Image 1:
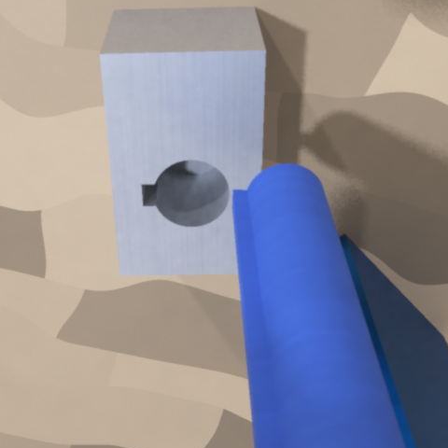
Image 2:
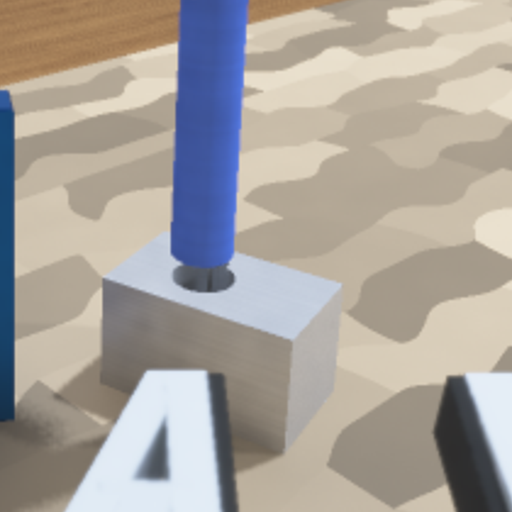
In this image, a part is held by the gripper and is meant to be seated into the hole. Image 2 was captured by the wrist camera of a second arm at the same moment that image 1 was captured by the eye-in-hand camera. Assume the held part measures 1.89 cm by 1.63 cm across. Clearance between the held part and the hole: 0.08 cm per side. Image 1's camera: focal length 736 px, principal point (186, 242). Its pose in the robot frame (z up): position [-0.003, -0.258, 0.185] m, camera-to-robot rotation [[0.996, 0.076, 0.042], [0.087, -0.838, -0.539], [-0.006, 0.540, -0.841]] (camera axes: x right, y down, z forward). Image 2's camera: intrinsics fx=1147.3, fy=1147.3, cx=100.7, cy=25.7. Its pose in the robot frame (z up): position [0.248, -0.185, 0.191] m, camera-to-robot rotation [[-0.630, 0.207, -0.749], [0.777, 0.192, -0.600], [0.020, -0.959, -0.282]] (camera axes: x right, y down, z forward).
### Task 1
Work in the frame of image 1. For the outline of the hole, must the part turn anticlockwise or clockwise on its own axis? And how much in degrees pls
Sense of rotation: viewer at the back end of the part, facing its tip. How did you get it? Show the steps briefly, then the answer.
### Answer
Across its tip, its midline runs from (238, 197) to (330, 198)
Matched to the hole, that would run from (238, 199) to (330, 197)
So it's rolled about 2° clockwise
Answer: Anticlockwise, 2°
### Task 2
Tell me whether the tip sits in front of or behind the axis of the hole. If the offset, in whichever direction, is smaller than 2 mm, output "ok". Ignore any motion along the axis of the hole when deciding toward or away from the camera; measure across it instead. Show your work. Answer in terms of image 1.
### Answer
Image 1: tip at (284, 198), hole at (191, 194)
Image 2: tip at (201, 253), hole at (203, 276)
Let g be the gap along the axis, d the offset away from image 1's camera, and s the offset to the right in image 1
s ≈ 20.2 mm
In image 1 it looks 0.8 mm out along the axis: 0.48 g + 0.87 d - 0.11 s = 0.8
In image 2 it looks 5.9 mm out along the axis: 0.88 g + 0.17 d - 0.45 s = 5.9
Solving: g = 18.3 mm, d = -6.6 mm
Answer: In front
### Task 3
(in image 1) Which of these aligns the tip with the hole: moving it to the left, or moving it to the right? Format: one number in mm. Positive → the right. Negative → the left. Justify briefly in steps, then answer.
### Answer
Tip at (284, 198), hole at (191, 194)
Gap along the axis ≈ 18.2 mm
Pushed straight in, it lands at (275, 158)
Its miss has a component of 87.6 px to the right
Scale that way ≈ 4.35 px/mm
Offset = 87.6 / 4.35 = 20.1 mm
Answer: -20.1
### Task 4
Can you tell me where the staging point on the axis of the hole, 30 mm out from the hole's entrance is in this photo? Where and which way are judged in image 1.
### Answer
(191, 267)
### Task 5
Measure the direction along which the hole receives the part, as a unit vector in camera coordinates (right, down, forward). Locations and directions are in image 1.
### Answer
[0.01, -0.54, 0.84]
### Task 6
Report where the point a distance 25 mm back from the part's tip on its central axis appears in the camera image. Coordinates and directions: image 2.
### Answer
(206, 163)
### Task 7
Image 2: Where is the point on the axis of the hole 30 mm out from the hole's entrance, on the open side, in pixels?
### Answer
(208, 177)
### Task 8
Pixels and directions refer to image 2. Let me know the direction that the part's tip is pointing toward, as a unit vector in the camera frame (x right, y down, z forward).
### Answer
[-0.02, 0.96, 0.28]
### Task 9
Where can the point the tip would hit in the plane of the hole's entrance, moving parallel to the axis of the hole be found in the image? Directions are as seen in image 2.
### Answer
(198, 316)
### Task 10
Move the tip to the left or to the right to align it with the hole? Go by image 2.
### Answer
Right
